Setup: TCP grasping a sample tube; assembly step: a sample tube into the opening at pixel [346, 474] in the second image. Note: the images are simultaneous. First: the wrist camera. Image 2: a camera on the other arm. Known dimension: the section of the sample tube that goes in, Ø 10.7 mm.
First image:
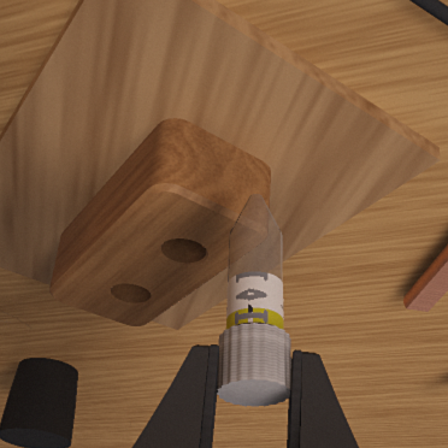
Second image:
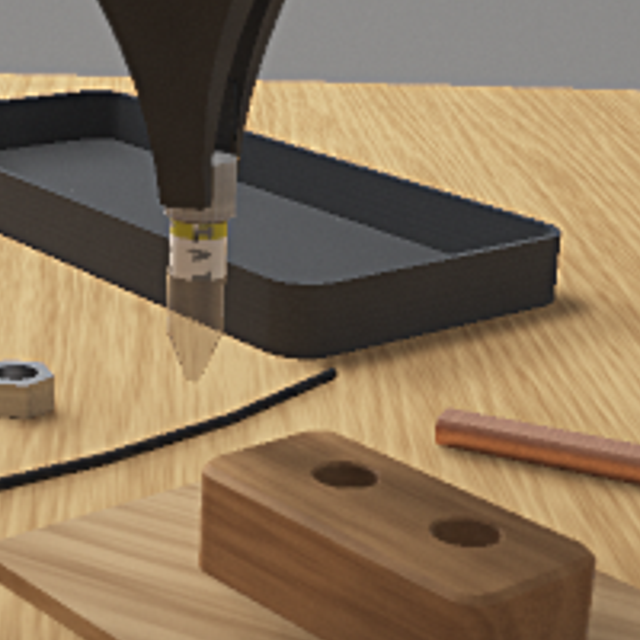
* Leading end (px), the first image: (255,197)
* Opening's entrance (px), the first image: (183,252)
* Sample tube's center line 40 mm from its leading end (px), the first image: (254,374)
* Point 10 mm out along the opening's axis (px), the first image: (179,285)
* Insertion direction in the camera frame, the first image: [0.06, -0.89, 0.45]
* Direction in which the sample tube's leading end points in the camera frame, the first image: [0.02, -0.89, 0.45]
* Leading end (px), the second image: (192,379)
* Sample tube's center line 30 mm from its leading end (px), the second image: (198,228)
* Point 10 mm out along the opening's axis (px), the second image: (349,423)
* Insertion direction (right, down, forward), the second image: [-0.03, 0.94, 0.34]
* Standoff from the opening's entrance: 7.6 mm
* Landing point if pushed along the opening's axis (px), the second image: (191,416)
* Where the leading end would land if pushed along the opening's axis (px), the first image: (257,168)

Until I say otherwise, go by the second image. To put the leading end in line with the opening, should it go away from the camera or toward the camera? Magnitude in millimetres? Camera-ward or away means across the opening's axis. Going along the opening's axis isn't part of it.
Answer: Toward, 25.3 mm

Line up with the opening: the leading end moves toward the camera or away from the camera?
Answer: Toward

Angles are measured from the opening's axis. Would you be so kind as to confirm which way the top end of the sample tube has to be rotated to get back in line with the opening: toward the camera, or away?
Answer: Toward
